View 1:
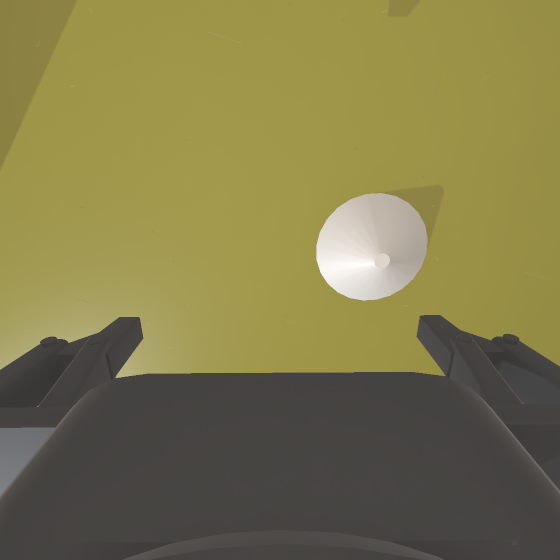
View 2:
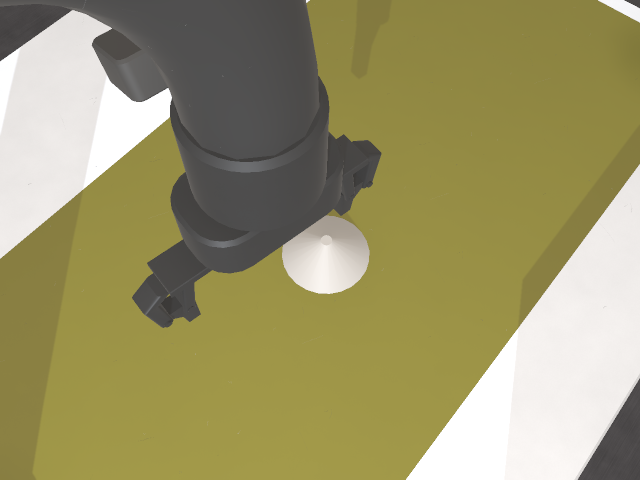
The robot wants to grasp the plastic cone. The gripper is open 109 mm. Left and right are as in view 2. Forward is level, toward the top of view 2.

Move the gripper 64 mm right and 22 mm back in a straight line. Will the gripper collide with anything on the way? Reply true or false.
false
